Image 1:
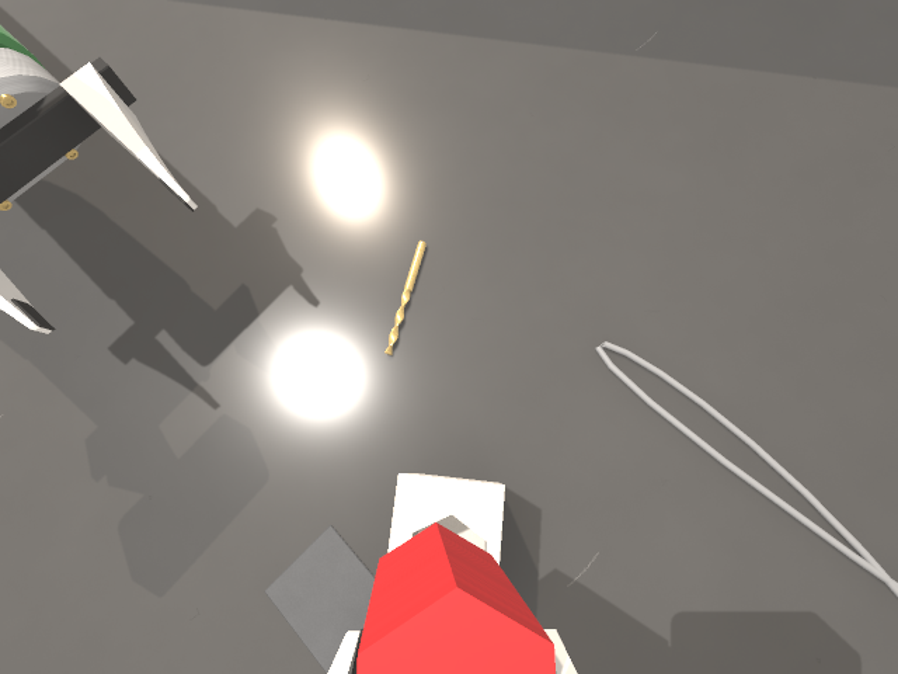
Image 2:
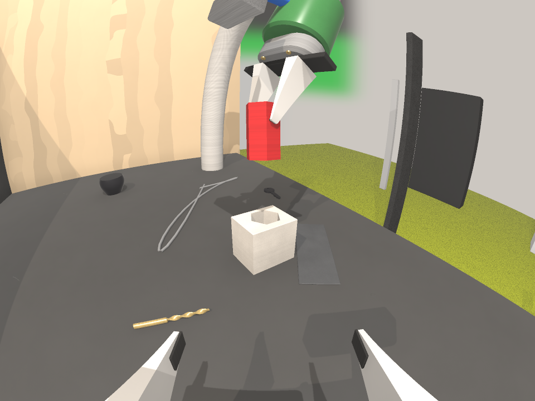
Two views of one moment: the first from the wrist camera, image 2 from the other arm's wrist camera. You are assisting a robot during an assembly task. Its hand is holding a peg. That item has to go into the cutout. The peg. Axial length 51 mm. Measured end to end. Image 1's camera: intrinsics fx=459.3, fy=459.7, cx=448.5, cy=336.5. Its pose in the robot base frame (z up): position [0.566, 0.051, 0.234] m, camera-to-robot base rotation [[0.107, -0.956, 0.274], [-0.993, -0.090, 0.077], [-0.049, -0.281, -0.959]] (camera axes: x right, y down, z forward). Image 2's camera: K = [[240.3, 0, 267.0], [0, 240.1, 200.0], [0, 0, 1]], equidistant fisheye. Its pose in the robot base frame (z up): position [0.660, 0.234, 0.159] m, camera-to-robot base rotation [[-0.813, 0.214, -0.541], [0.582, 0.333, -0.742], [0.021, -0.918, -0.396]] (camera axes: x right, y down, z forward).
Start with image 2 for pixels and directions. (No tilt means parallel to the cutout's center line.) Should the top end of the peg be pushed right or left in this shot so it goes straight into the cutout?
Right.

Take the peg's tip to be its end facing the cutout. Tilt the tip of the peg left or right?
Left

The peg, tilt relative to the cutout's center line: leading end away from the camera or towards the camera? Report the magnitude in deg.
8.8° towards

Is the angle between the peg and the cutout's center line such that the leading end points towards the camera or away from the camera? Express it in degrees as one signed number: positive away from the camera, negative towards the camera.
-8.8

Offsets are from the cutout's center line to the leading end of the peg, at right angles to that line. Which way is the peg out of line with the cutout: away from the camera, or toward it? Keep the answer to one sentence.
It is out of line toward the camera.

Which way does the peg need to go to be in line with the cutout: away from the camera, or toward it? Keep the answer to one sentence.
It needs to go away from the camera.

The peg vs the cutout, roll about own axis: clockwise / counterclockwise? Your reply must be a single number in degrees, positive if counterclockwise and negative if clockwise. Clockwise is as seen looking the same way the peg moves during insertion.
6.8
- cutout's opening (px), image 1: (447, 561)
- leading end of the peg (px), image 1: (436, 592)
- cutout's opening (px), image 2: (265, 216)
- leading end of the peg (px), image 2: (263, 159)
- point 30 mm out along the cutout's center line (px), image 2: (265, 189)
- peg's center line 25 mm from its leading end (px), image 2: (262, 132)
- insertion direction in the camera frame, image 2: [-0.02, 0.92, 0.40]
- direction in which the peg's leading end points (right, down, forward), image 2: [0.01, 0.97, 0.25]
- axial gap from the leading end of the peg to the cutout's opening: 60.1 mm
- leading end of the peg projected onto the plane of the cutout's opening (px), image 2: (262, 217)
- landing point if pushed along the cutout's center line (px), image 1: (448, 551)
